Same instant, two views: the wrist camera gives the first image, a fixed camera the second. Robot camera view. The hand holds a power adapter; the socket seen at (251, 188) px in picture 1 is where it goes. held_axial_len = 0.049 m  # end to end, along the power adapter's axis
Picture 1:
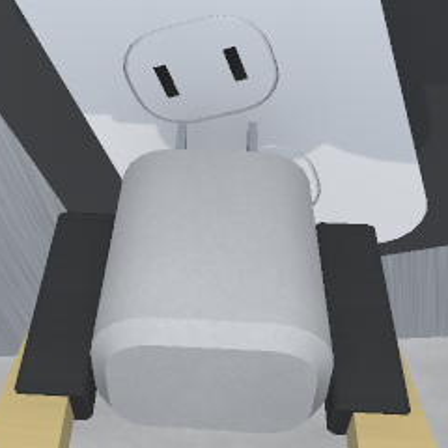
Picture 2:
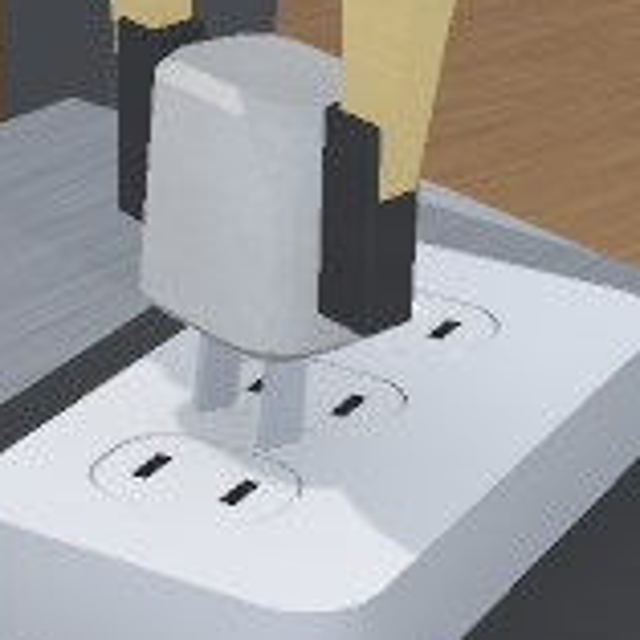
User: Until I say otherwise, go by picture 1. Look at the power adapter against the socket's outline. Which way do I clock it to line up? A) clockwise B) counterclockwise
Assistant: B

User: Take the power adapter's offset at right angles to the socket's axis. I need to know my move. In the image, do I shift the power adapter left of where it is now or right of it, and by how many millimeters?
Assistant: Right of it, 6.9 mm

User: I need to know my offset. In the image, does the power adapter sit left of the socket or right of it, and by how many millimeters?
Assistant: Left of it, 6.9 mm

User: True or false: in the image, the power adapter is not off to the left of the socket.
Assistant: False

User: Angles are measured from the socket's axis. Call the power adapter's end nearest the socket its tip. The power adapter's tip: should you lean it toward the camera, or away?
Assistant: toward

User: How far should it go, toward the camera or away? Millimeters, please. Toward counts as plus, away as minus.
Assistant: -14.8 mm
